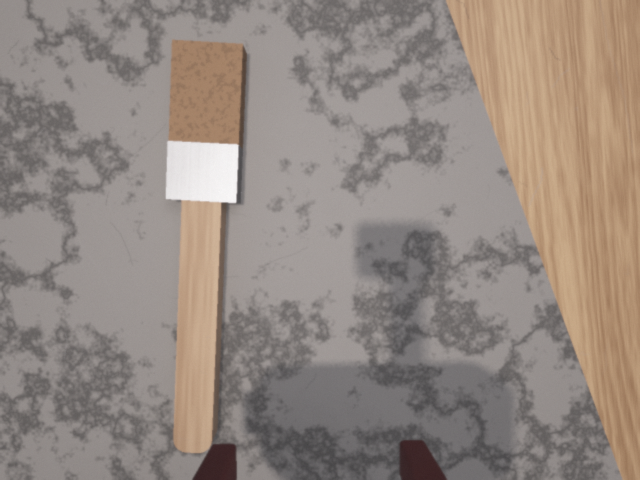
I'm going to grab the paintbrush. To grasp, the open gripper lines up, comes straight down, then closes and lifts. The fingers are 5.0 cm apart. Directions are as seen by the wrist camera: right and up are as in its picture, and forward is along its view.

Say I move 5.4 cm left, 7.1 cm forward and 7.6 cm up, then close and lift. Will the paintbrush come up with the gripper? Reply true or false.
true

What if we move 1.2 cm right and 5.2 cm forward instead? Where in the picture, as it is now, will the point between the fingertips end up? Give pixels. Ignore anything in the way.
(345, 398)

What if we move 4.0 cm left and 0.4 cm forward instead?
(191, 455)

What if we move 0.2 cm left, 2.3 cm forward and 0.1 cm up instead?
(313, 426)

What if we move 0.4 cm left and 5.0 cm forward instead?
(310, 400)
